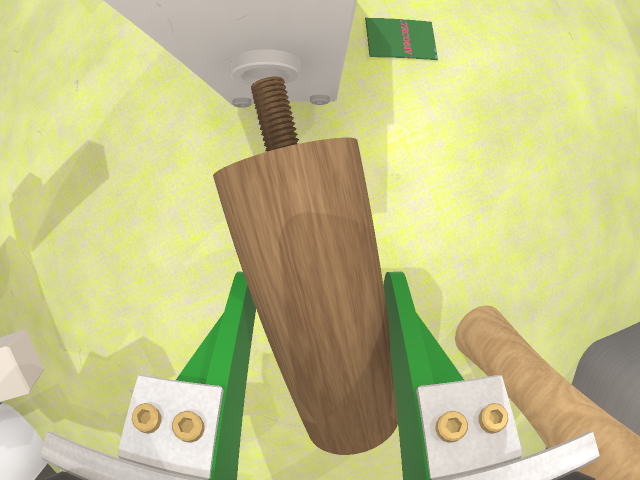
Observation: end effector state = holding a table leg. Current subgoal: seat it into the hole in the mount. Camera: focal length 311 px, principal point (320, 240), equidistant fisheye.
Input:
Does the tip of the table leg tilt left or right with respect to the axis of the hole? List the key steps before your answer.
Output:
Tip at (267, 83)
50 mm back along its center line: (319, 295)
If it were straight, that would be at (270, 299)
The difference has a component of 48.9 px right
At about 4.26 px/mm, that's 48.9 / 4.26 = 11.5 mm
Its back end leans asin(11.5 / 50) = 13° that way, so its tip points left
Answer: left
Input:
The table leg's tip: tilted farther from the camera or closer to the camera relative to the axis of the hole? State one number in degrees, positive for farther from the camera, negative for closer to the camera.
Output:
3
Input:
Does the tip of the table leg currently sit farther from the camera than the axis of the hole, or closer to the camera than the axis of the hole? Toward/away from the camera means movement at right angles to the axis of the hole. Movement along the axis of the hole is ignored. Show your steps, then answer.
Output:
Tip at (267, 83), hole at (265, 76)
Gap along the axis ≈ 1.0 mm
Pushed straight in, it lands at (267, 79)
Its miss has a component of 3.2 px farther from the camera
Scale that way ≈ 1.44 px/mm
Offset = 3.2 / 1.44 = 2.2 mm
Answer: farther
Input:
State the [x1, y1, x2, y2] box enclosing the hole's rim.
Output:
[244, 68, 286, 82]
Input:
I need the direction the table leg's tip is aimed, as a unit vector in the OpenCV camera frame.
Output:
[-0.24, -0.96, -0.16]
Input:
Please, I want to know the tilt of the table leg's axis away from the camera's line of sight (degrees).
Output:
69°
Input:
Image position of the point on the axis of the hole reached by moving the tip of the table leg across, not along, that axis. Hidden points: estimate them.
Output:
(265, 80)
